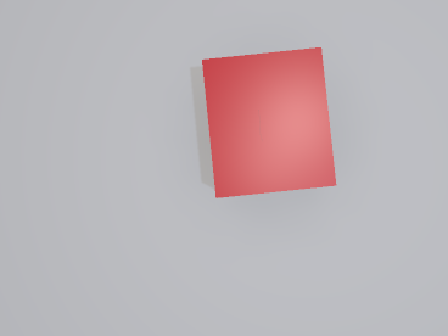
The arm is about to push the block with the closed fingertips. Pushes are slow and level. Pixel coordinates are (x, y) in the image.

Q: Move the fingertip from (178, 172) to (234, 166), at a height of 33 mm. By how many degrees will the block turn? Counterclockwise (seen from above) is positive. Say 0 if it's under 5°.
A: 13
